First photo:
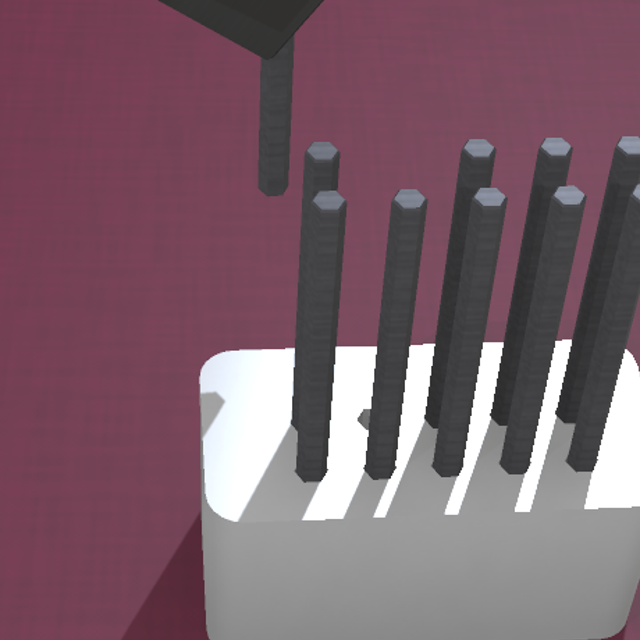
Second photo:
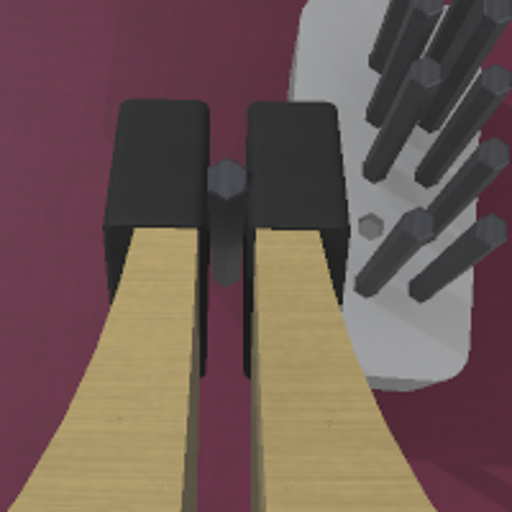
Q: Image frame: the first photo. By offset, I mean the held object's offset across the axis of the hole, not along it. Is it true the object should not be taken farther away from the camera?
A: Yes

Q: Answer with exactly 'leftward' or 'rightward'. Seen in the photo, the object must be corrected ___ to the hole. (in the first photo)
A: rightward

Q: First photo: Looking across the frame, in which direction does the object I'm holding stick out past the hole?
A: To the left.

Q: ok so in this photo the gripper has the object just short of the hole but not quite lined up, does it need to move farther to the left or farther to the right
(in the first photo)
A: farther to the right
